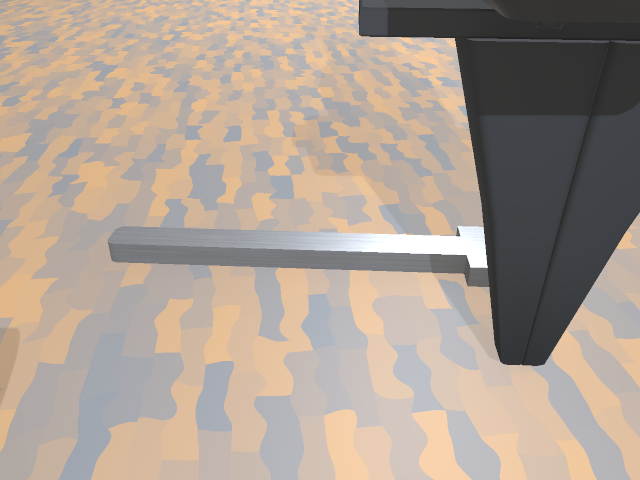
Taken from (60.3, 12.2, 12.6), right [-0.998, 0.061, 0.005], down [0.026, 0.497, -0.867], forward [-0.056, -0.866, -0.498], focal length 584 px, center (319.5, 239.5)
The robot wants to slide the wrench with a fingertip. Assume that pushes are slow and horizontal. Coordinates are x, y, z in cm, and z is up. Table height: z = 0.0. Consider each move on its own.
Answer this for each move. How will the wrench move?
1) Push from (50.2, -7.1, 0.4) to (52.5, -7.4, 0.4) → It slides along with almost no turn.
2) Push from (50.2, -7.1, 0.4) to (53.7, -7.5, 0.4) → It slides along with almost no turn.
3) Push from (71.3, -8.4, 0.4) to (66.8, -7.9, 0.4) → It slides along with almost no turn.
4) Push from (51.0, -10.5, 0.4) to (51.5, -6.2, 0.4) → It slides, and turns clockwise by about 15° (seen from above).
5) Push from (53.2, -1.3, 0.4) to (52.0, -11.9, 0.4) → It slides, and turns counterclockwise by about 35° (seen from above).
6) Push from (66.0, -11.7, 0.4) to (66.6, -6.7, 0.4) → It slides, and turns counterclockwise by about 15° (seen from above).
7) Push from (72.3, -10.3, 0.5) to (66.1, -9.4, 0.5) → It slides along with almost no turn.
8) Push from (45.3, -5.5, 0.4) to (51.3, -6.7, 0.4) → It slides along with almost no turn.
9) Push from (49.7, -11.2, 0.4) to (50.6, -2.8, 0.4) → It slides, and turns clockwise by about 30° (seen from above).
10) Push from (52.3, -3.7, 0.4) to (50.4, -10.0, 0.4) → It slides, and turns counterclockwise by about 25° (seen from above).
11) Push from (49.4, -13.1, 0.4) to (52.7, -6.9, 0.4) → It slides, and turns clockwise by about 15° (seen from above).
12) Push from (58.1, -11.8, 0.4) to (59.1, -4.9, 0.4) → It slides, and turns counterclockwise by about 20° (seen from above).
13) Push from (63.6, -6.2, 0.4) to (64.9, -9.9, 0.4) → It slides, and turns clockwise by about 10° (seen from above).
